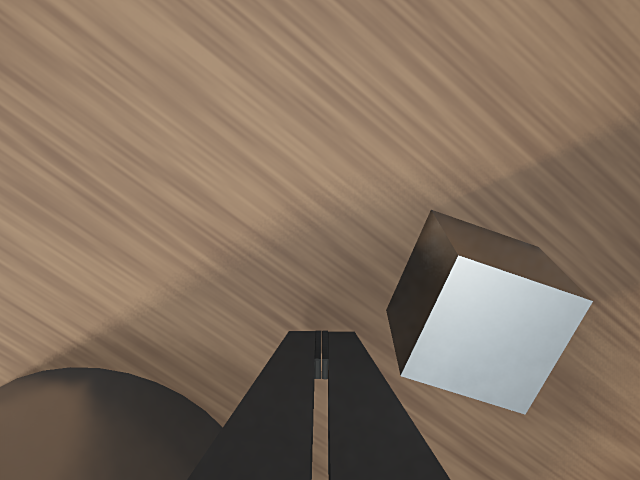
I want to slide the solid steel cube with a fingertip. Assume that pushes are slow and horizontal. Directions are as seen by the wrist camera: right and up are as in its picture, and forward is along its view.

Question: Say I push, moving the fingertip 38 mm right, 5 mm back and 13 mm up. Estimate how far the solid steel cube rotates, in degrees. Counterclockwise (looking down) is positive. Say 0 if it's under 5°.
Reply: 20
